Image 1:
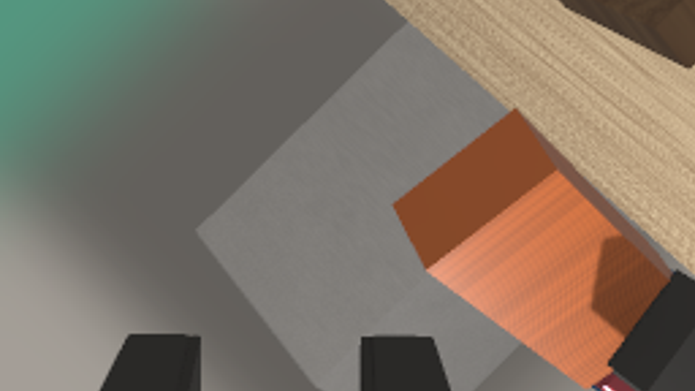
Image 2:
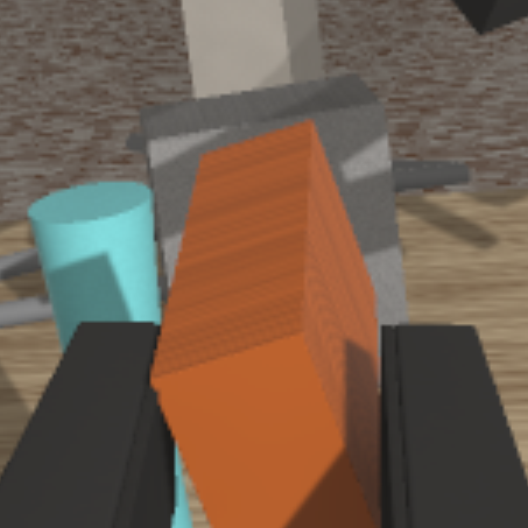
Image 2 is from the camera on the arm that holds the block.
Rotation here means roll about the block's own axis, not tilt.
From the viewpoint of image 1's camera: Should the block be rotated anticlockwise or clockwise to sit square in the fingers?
anticlockwise
